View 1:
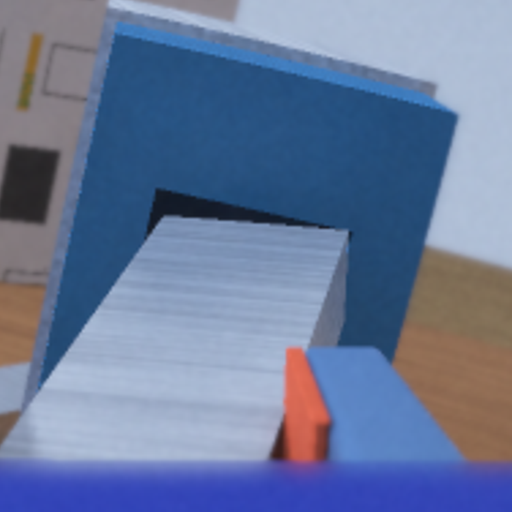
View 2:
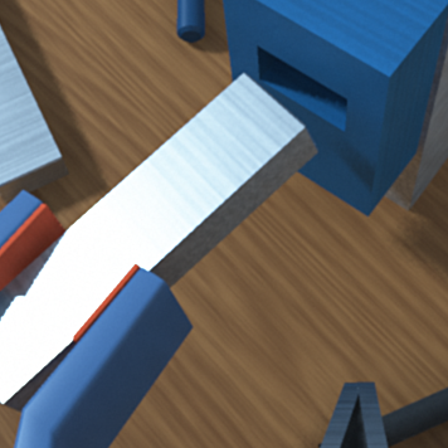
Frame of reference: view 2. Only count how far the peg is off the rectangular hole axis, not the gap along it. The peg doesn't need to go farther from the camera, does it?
Yes, it does.

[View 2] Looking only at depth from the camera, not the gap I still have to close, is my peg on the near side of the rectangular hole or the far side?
It's on the near side.

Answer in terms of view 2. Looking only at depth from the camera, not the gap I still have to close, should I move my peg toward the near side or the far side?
Toward the far side.

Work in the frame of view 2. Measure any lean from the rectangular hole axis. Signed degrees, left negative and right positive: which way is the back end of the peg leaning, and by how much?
-8°

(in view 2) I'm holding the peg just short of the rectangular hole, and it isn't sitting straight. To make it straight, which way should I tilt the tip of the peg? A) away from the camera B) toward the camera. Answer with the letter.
A
